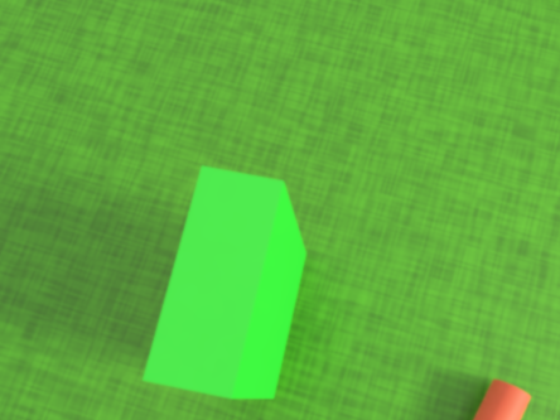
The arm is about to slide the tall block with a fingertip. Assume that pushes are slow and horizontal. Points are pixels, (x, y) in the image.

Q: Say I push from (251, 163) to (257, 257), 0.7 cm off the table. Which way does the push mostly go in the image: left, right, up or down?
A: down

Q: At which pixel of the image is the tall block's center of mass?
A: (243, 301)

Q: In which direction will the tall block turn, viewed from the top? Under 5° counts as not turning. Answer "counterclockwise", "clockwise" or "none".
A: none
